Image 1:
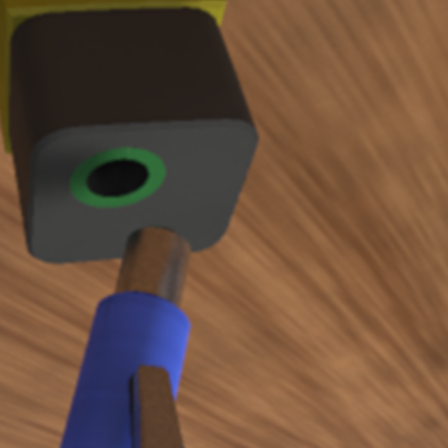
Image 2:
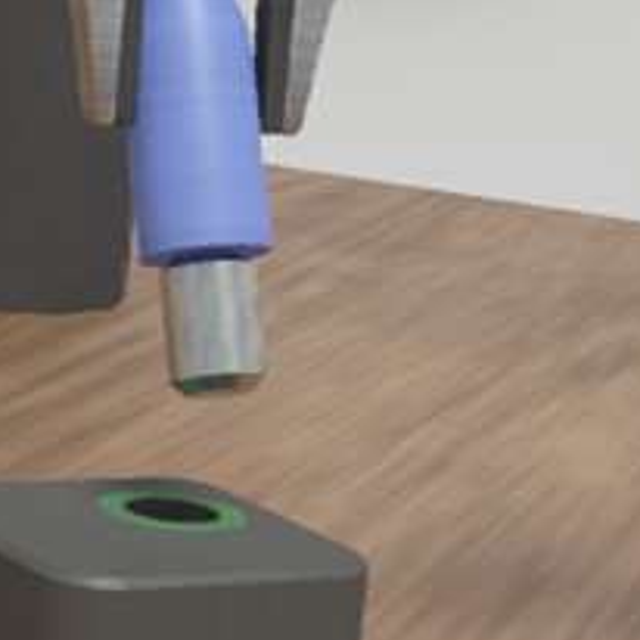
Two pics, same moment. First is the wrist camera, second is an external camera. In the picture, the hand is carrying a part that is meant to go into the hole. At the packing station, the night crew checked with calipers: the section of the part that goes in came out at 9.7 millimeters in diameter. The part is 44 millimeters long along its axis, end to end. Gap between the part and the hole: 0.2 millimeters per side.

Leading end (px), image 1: (160, 239)
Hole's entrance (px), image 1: (117, 178)
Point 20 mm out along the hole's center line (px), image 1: (142, 287)
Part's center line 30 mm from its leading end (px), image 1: (119, 420)
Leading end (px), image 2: (219, 394)
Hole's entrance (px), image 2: (171, 511)
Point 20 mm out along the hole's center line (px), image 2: (194, 317)
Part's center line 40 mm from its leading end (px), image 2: (180, 5)
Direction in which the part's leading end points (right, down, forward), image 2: [0.10, 0.98, -0.19]
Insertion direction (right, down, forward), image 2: [-0.11, 0.99, 0.13]
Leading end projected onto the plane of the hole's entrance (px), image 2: (204, 520)
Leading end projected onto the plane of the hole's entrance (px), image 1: (143, 171)
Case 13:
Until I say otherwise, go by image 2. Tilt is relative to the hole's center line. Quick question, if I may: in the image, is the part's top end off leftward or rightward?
It is off 12° leftward.
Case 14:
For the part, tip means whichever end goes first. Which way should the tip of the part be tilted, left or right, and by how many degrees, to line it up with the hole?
Left, 12 degrees
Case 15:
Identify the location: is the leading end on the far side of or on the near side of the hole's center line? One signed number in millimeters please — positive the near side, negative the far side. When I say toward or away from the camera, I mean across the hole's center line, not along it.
2.5
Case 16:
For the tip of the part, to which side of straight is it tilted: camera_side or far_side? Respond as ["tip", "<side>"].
["tip", "camera_side"]
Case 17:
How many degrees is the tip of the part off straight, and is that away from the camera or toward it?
18°, toward the camera
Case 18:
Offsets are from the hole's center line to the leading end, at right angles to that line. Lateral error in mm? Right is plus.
3.4 mm
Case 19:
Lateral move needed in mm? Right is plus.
-3.4 mm
